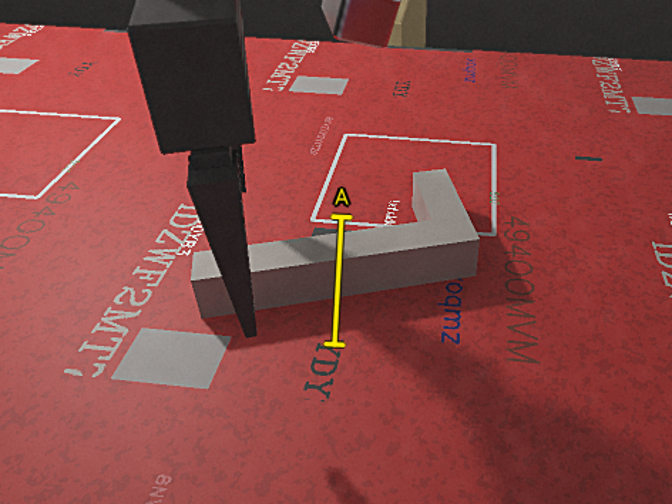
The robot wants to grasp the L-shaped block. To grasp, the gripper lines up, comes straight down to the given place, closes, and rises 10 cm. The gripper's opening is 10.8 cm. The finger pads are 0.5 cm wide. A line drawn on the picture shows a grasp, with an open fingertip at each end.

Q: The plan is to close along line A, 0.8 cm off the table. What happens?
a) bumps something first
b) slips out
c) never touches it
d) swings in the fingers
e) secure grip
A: e
